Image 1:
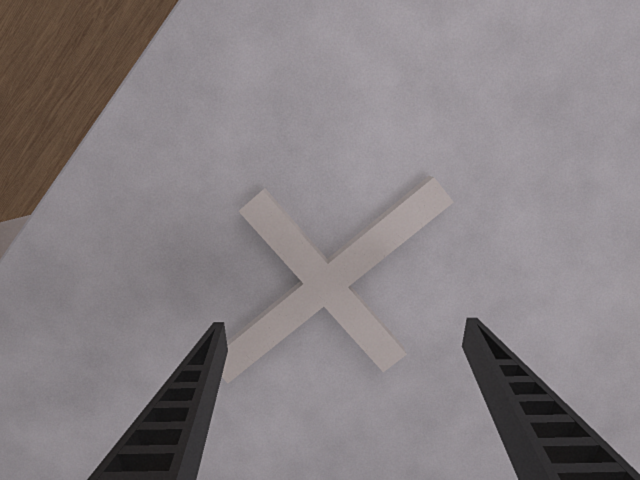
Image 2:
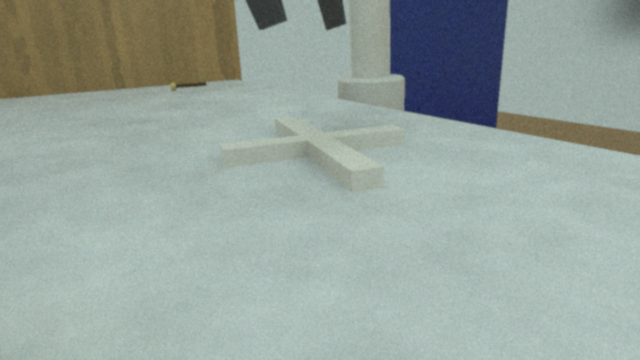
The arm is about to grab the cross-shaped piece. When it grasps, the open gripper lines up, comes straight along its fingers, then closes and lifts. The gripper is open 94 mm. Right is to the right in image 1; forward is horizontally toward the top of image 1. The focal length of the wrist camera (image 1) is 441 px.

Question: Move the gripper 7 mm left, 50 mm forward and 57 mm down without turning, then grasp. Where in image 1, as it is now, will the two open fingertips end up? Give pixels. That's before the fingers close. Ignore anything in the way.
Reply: [230, 193] and [419, 190]

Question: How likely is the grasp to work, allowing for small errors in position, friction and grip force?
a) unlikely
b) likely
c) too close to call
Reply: a
